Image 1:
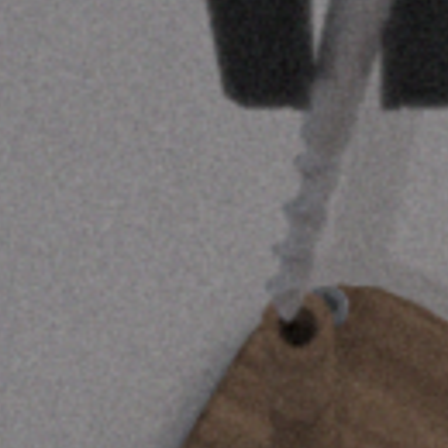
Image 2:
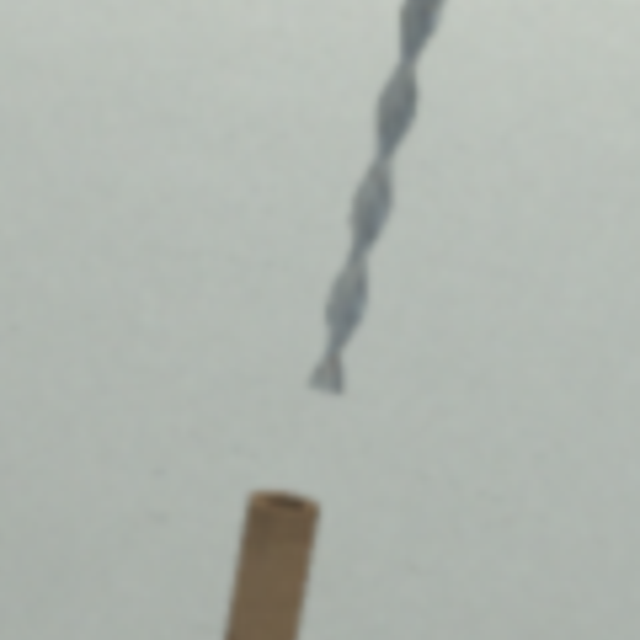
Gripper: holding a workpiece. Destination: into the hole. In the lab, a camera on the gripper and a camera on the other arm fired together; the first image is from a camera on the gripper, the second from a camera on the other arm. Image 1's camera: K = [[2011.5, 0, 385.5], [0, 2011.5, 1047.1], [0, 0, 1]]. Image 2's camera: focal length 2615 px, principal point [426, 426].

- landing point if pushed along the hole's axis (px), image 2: [303, 510]

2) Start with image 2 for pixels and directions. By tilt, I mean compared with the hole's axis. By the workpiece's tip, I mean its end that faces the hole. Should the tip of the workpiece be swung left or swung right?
It should be swung right.

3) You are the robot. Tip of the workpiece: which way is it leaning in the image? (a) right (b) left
b
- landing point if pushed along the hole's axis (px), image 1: [284, 349]

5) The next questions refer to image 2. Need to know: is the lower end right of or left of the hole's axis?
right

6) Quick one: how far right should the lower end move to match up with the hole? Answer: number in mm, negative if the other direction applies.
-2
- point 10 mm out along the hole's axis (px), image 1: [295, 275]
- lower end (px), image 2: [324, 390]
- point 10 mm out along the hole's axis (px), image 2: [305, 380]

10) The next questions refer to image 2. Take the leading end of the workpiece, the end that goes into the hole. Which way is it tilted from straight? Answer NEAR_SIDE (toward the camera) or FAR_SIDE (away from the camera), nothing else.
NEAR_SIDE
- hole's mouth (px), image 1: [297, 326]

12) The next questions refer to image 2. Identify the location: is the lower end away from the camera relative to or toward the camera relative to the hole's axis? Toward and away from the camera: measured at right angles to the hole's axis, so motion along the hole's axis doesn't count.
toward

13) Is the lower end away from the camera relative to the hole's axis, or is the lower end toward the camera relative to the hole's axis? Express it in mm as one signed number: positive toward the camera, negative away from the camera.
1
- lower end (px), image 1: [281, 300]
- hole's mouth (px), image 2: [284, 502]
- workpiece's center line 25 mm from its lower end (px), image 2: [405, 72]
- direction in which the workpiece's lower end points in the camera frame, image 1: [-0.14, -0.04, 0.99]

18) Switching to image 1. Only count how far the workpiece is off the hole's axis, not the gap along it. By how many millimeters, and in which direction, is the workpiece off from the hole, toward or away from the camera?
2 mm toward the camera
